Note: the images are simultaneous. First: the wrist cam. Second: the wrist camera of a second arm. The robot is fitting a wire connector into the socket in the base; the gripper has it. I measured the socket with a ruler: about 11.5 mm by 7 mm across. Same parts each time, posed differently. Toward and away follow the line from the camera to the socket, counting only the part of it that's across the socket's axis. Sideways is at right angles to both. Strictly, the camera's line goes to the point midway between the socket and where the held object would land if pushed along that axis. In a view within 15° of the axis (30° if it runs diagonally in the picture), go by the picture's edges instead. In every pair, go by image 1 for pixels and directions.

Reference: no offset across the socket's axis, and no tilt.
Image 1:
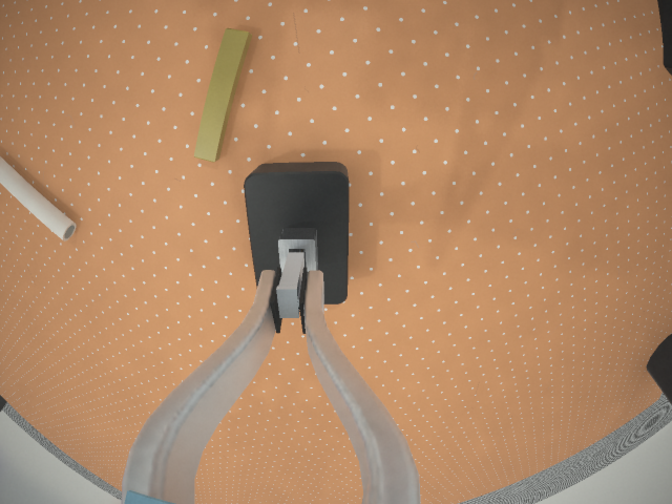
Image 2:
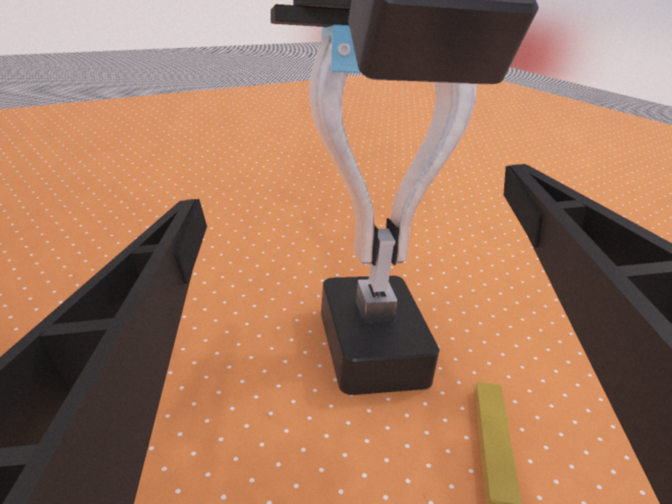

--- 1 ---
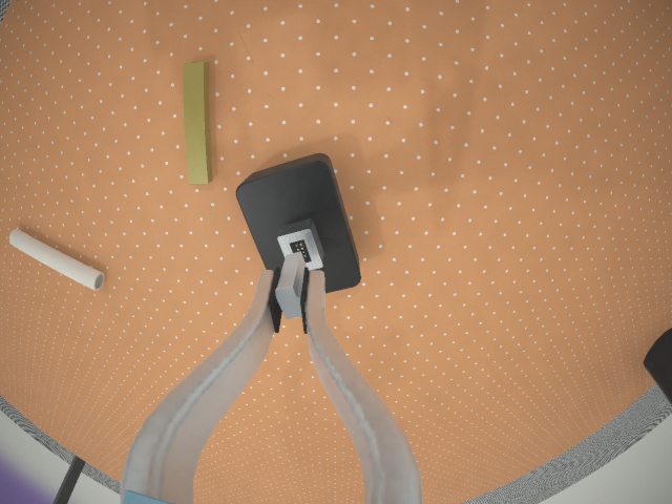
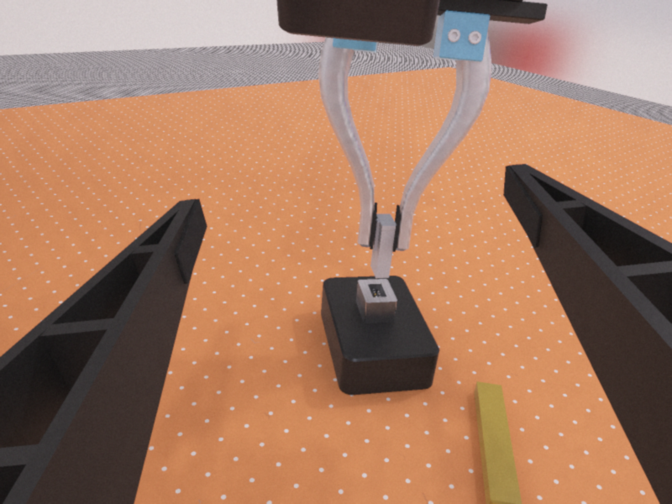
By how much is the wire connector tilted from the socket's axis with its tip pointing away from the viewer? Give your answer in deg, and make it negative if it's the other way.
0
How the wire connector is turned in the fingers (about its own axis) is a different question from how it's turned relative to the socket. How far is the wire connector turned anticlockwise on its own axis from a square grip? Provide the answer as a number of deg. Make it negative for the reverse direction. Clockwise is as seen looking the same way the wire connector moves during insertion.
16
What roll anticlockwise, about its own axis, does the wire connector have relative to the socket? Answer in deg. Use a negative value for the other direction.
0
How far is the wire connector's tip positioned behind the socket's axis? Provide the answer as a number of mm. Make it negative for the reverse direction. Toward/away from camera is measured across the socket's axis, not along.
0
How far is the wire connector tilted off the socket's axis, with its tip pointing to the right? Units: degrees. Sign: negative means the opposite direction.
0
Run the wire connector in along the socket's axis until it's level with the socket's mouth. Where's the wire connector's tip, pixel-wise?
(300, 252)

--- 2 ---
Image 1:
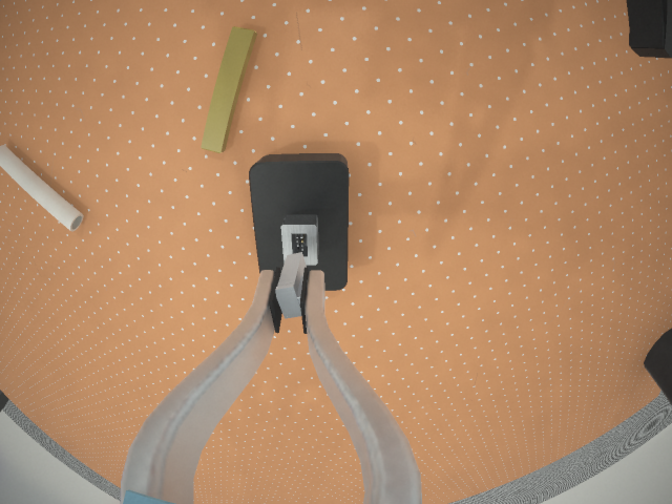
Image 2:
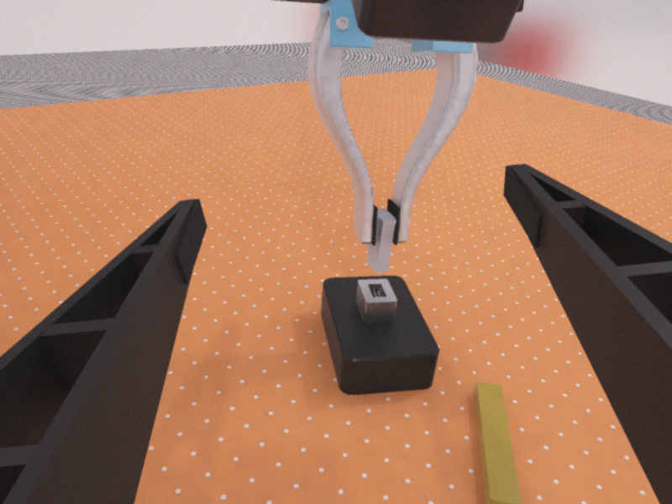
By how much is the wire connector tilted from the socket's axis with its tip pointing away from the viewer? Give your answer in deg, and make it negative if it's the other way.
1
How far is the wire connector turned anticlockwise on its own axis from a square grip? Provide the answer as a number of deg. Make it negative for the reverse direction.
13
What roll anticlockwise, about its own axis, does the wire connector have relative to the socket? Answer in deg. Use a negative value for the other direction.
13
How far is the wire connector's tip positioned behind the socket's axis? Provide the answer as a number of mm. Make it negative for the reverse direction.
3
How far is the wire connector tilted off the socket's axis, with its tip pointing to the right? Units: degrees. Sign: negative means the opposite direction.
1
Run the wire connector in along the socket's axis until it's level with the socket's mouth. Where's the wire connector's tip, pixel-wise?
(301, 252)

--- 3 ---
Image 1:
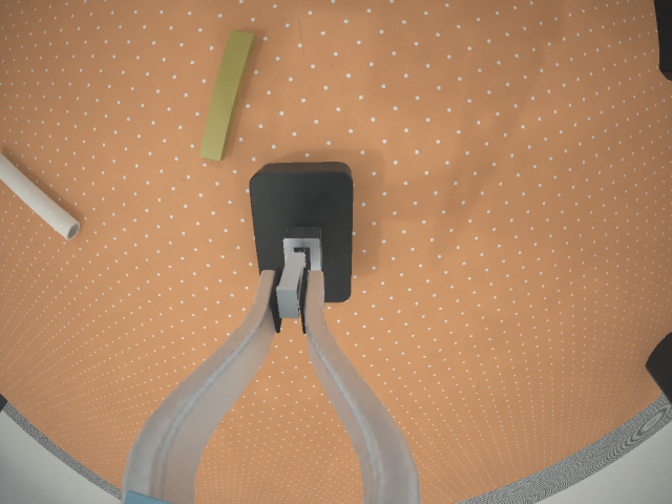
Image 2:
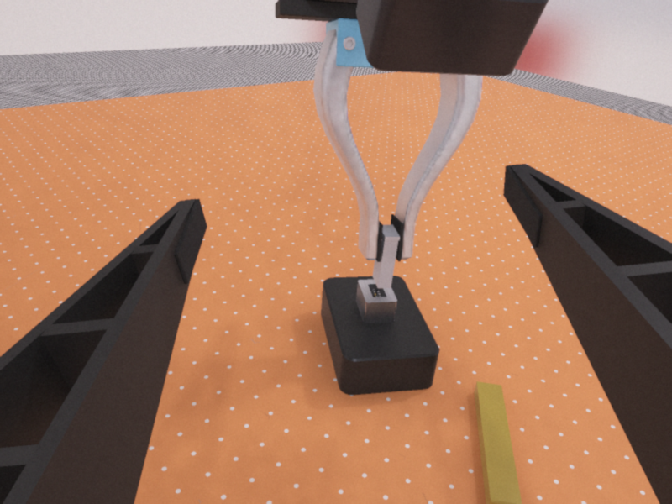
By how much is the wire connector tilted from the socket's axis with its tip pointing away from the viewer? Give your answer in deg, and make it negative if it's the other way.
-1
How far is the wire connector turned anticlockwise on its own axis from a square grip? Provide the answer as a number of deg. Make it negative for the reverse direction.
0
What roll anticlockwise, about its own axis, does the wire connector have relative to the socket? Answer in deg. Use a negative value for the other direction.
0
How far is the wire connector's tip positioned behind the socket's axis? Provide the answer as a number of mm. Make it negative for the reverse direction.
0
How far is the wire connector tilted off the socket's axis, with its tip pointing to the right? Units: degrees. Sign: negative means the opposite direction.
1
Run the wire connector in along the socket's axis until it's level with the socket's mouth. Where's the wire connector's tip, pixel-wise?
(298, 257)

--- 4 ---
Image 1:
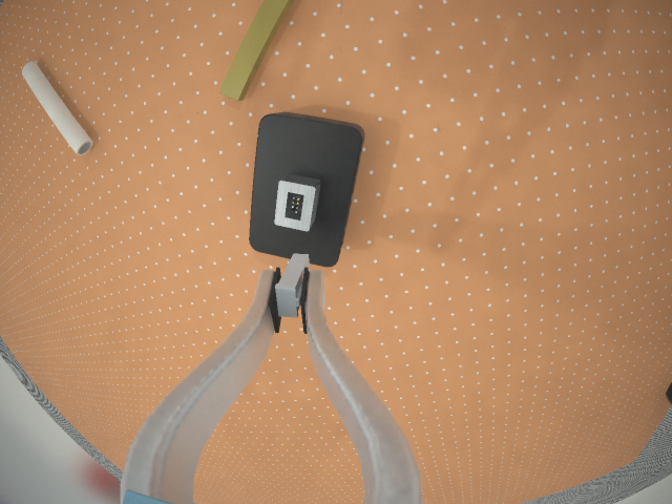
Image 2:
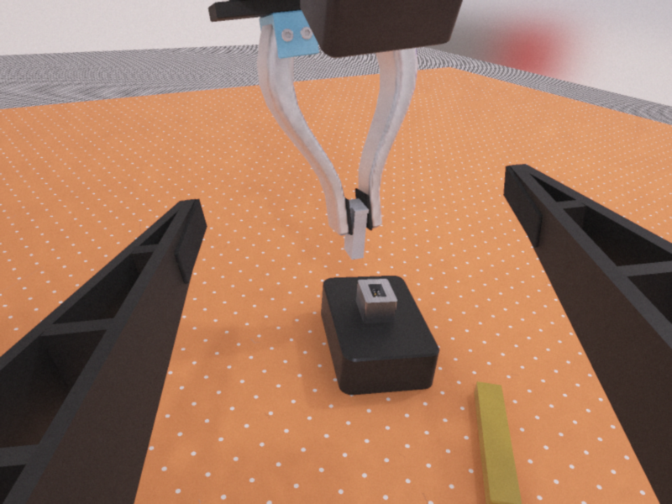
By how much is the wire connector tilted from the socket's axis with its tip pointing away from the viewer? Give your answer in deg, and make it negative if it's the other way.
3
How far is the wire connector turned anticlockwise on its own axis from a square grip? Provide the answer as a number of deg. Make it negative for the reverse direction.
0
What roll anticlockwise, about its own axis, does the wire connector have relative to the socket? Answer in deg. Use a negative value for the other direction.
10
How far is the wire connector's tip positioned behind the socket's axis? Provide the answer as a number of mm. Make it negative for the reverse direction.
18
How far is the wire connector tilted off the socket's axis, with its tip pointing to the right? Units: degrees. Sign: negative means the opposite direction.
-1
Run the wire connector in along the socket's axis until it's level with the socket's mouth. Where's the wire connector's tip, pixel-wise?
(306, 256)

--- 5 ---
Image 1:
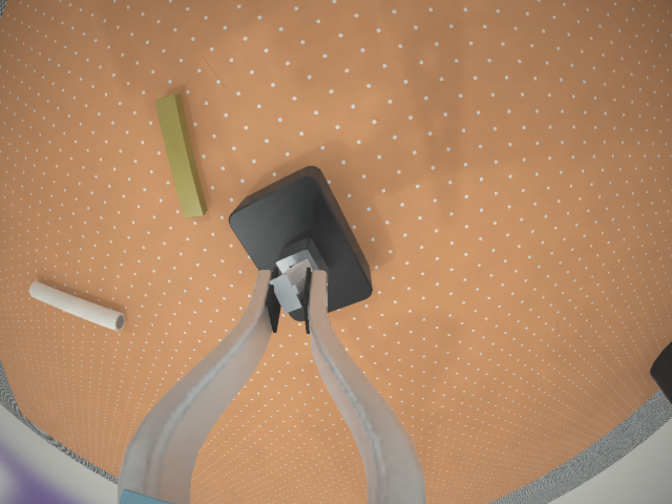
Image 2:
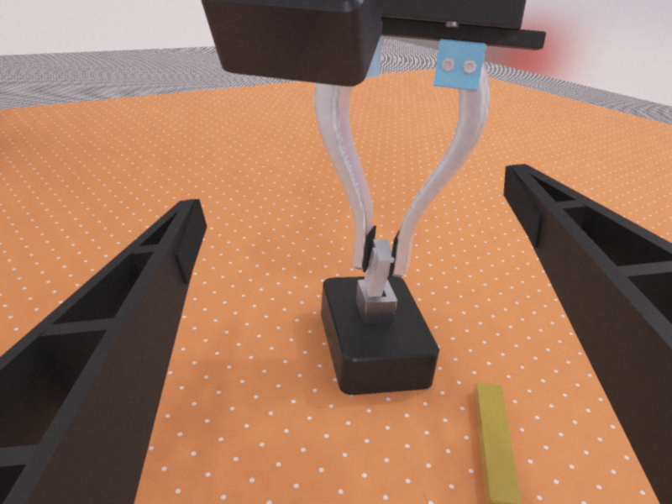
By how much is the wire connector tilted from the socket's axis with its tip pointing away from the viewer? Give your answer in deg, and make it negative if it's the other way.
15
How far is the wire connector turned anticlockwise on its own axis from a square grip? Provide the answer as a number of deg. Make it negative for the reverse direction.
25
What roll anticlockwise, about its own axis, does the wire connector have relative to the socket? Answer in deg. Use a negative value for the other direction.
1
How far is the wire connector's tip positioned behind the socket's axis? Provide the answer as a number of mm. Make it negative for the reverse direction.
-2
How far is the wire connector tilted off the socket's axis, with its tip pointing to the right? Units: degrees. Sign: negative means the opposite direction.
12
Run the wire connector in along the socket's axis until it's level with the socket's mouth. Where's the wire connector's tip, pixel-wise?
(307, 271)
